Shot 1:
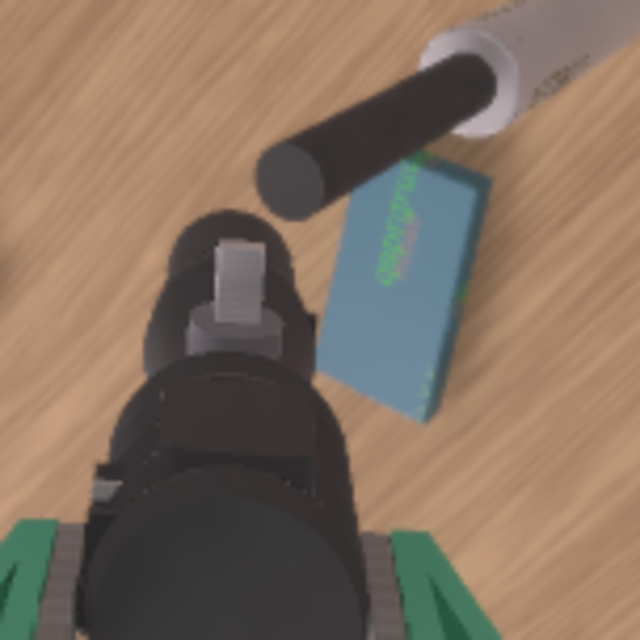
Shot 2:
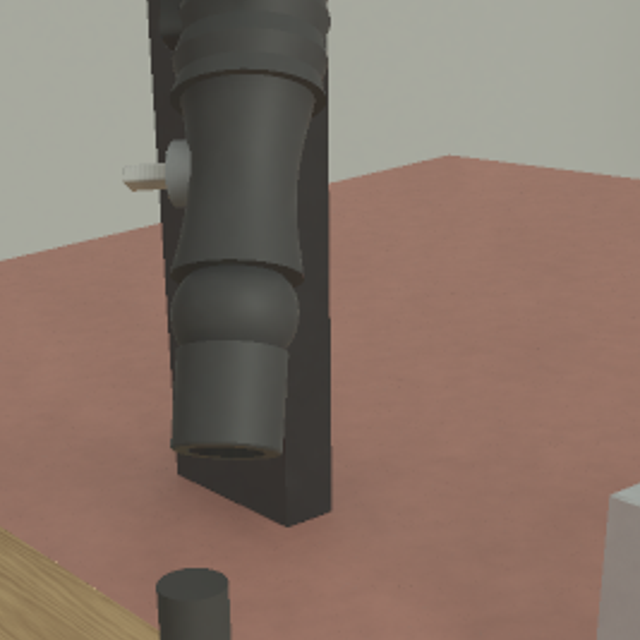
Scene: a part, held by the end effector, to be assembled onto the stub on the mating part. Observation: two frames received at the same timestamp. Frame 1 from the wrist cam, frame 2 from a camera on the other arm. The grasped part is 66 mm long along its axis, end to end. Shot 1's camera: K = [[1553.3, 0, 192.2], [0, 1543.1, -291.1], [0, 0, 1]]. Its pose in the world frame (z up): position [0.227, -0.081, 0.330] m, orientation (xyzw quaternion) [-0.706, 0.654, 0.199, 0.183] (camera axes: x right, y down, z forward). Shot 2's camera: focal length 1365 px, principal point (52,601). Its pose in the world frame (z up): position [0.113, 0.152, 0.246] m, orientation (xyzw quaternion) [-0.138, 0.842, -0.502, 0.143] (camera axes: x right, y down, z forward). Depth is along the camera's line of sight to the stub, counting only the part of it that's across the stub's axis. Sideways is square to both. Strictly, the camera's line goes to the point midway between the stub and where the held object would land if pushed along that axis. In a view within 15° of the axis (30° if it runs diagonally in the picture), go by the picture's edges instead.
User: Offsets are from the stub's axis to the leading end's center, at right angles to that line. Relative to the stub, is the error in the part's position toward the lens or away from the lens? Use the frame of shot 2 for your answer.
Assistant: Away from the lens
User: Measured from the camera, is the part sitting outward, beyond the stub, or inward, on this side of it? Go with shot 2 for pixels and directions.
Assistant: Outward
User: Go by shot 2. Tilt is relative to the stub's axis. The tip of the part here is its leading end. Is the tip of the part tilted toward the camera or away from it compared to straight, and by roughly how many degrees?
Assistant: Toward the camera, 29°
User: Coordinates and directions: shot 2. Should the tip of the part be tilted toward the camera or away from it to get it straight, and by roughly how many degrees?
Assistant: Away from the camera, 29°
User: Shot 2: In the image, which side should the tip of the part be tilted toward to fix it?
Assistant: Right
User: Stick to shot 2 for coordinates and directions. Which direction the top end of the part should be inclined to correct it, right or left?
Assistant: It should be inclined to the left.
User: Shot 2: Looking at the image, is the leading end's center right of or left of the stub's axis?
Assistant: Right
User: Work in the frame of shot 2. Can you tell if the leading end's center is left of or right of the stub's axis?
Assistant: Right
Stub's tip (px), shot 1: (288,182)
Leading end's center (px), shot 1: (230,271)
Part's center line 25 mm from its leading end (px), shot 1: (229,369)
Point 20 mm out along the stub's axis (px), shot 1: (202,230)
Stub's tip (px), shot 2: (192,583)
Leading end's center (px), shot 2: (226,452)
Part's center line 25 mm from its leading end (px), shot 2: (238,252)
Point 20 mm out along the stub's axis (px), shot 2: (183,439)
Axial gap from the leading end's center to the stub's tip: 17.5 mm
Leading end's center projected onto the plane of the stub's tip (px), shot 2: (231,578)
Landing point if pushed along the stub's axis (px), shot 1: (304,225)
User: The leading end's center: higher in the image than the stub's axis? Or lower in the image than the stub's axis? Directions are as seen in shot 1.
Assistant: Lower
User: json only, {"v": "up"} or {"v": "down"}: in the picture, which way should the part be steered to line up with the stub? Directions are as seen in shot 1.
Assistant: {"v": "up"}
